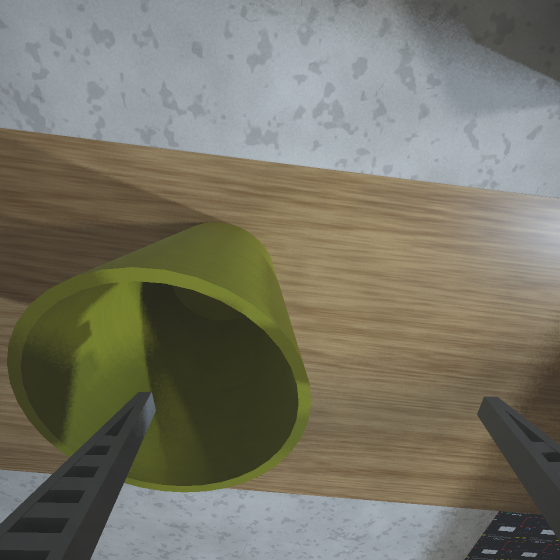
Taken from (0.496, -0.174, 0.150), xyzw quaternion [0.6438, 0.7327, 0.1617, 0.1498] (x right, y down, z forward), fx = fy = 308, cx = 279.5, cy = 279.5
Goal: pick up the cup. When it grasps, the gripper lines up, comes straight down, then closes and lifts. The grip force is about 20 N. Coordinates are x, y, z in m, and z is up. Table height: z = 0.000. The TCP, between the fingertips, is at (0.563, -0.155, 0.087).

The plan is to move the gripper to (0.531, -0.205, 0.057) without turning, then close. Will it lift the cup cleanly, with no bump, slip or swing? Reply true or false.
false

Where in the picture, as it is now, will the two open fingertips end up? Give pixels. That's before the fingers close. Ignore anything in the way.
(27, 238) and (317, 241)

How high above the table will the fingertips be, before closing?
0.057 m
